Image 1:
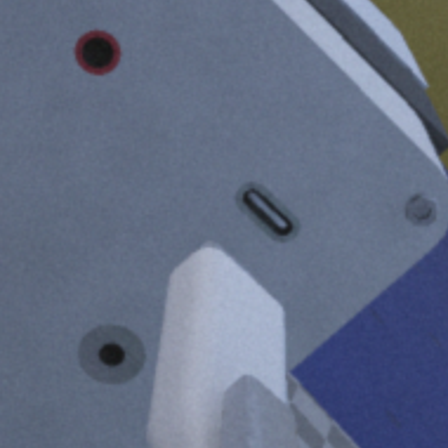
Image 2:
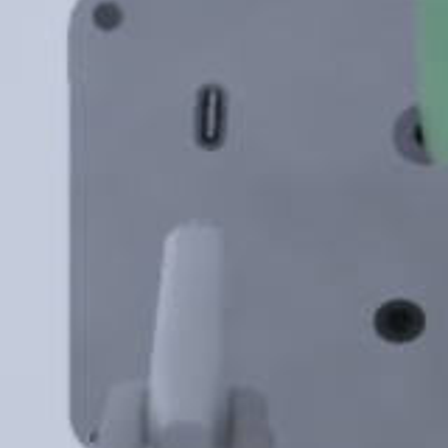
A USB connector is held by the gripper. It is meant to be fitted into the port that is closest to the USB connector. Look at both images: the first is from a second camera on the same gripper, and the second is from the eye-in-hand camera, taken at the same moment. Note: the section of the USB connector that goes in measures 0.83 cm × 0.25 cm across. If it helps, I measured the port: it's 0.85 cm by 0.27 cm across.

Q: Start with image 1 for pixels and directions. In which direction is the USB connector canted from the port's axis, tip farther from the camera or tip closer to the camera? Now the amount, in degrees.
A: 3° closer
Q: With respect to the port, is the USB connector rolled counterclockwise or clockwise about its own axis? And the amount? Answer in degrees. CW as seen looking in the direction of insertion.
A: 1° clockwise
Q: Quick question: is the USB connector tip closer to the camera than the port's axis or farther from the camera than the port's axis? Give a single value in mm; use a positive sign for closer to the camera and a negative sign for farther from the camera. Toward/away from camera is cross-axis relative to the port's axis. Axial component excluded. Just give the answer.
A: 4
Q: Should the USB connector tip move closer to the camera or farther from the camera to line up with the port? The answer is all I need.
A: Farther
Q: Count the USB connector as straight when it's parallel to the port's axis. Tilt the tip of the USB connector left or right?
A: Left
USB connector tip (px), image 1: (228, 266)
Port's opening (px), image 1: (267, 212)
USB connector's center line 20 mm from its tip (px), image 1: (223, 361)
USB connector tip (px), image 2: (198, 245)
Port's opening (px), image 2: (211, 116)
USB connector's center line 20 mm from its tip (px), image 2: (193, 331)
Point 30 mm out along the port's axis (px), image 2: (190, 212)
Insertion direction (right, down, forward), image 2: [0.08, -0.44, 0.89]
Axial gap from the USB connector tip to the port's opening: 26 mm
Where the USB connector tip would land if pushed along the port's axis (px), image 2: (215, 160)
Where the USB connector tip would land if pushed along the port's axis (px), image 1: (227, 184)
